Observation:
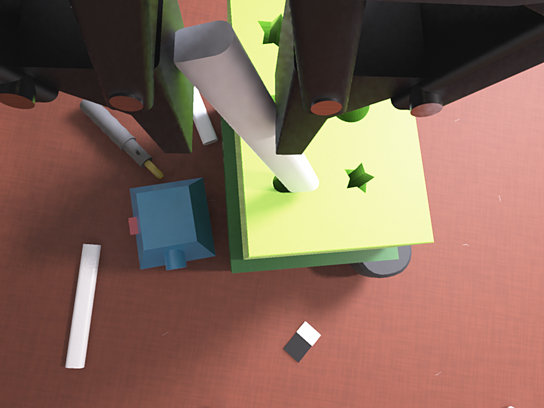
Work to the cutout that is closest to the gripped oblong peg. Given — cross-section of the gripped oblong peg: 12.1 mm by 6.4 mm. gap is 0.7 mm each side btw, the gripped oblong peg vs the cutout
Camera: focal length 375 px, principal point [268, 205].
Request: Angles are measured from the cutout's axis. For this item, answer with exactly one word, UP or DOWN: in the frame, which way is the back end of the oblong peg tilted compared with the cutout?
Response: UP
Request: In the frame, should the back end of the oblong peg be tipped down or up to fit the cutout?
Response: down
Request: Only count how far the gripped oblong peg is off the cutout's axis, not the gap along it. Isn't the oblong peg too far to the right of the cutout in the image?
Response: Yes
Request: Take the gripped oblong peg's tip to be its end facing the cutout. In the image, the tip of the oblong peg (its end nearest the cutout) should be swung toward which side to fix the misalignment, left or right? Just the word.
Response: left
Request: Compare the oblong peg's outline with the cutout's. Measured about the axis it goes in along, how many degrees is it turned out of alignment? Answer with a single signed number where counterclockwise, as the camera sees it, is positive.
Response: -4 degrees
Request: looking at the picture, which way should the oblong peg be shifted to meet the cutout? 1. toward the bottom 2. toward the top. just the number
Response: 2
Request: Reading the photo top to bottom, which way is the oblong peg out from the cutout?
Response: Toward the bottom
